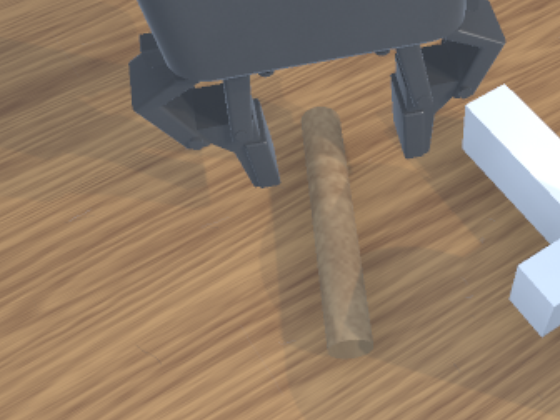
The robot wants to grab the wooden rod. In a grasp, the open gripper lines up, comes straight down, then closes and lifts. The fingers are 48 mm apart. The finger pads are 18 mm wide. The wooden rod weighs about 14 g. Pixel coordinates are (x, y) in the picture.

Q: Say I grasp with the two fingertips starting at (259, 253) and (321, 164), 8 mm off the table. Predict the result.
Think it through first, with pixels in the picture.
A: Way in: a finger hits the wooden rod at (323, 152).
Answer: A finger hits the wooden rod on the way in.
